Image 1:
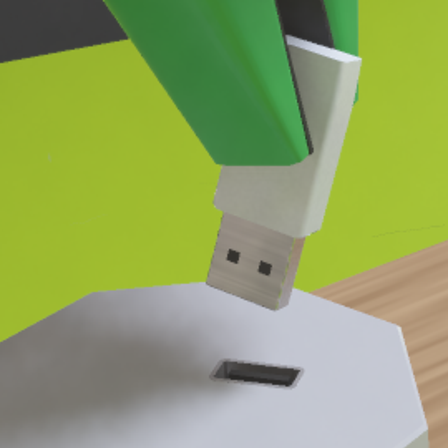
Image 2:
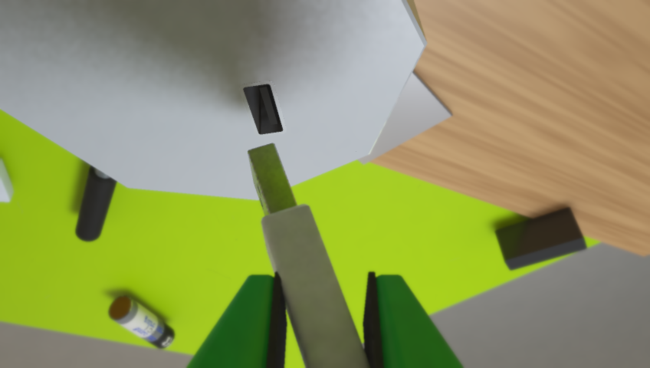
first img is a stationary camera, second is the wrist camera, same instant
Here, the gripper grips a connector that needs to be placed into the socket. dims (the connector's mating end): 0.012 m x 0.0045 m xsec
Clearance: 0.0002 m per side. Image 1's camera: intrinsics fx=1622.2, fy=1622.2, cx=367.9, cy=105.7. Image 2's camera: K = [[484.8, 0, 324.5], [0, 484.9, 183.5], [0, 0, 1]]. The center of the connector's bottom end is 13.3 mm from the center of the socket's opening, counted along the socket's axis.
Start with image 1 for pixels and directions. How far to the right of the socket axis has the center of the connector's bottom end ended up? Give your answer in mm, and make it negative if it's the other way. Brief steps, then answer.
Tip at x=246, y=295, socket at x=256, y=373
Gap along the axis ≈ 13.3 mm
Pushed straight in, it lands at x=252, y=373
Its miss has a component of 4.3 px left
Scale that way ≈ 6.65 px/mm
Offset = 4.3 / 6.65 = 0.6 mm
=> -0.6

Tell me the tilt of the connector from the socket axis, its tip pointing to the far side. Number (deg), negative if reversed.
-9

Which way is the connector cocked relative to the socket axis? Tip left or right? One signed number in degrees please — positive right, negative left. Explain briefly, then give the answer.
Tip at x=246, y=295
30 mm back along its center line: x=295, y=102
If it were straight, that would be at x=232, y=108
The difference has a component of 64.0 px right
At about 7.03 px/mm, that's 64.0 / 7.03 = 9.1 mm
Its back end leans asin(9.1 / 30) = 18° that way, so its tip points left
=> -18

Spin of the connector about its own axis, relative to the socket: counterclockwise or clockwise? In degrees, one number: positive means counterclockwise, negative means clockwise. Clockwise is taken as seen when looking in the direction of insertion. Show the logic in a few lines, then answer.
Across its tip, its midline runs from x=211, y=281 to x=282, y=309
Matched to the socket, that would run from x=209, y=282 to x=284, y=308
So it's rolled about 7° clockwise
=> -7

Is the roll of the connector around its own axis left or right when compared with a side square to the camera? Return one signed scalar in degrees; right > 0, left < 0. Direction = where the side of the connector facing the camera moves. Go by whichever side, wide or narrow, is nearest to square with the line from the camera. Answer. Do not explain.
-22

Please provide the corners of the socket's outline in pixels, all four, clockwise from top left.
x=223, y=360, x=301, y=369, x=290, y=387, x=212, y=377

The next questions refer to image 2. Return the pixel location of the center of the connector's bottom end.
x=263, y=163

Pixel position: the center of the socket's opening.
x=264, y=110

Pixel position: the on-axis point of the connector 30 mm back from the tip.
x=324, y=338

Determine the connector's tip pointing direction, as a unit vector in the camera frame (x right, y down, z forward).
[-0.35, -0.85, 0.40]

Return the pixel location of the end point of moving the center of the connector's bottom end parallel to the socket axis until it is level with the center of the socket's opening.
x=263, y=107
